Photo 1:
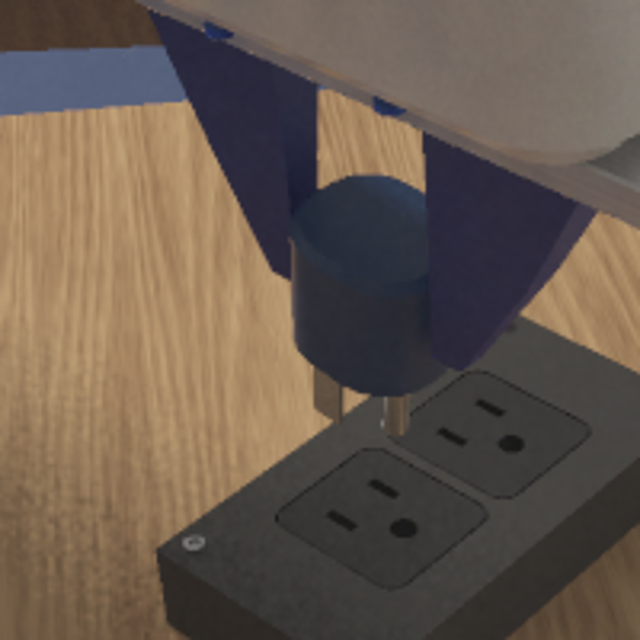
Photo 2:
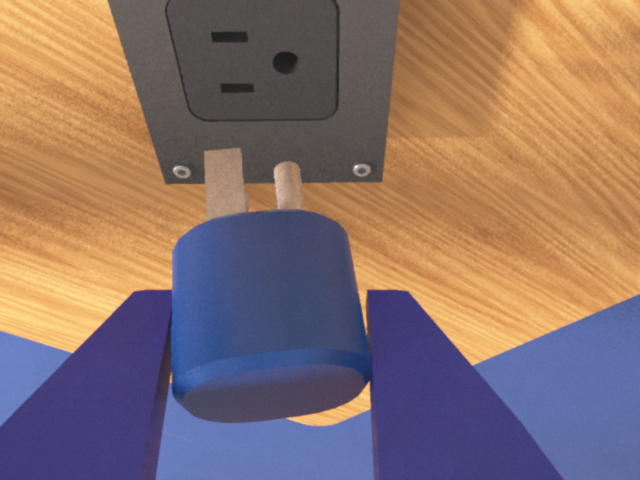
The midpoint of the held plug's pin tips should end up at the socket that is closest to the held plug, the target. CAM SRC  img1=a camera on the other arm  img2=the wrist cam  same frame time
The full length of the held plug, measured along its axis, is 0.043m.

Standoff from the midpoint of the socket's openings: 28.2 mm
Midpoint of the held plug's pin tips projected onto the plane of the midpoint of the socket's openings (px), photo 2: (263, 76)
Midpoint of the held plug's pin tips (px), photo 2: (255, 171)
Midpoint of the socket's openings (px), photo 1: (381, 515)
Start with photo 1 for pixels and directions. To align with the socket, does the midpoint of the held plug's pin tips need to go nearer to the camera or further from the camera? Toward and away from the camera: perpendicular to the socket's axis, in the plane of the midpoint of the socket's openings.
Further
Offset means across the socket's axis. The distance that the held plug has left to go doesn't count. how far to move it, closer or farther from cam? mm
farther, 3.0 mm
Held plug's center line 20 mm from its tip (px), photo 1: (375, 331)
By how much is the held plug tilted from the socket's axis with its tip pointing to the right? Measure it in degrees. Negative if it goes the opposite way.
-2
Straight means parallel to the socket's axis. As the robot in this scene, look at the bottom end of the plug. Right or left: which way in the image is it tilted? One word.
left
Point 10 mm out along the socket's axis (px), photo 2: (254, 94)
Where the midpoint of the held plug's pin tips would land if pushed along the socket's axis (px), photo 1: (374, 525)
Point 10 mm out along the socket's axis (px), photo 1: (381, 477)
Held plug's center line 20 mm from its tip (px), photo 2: (263, 263)
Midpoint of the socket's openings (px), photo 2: (258, 63)
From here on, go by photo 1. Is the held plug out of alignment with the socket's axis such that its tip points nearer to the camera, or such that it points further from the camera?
Further
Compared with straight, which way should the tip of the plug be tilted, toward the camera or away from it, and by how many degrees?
Toward the camera, 8°
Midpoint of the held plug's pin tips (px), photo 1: (372, 412)
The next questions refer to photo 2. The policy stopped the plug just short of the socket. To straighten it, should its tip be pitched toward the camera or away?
Its tip should be pitched away from the camera.
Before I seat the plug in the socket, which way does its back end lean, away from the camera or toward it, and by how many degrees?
Away from the camera, by 3 degrees.
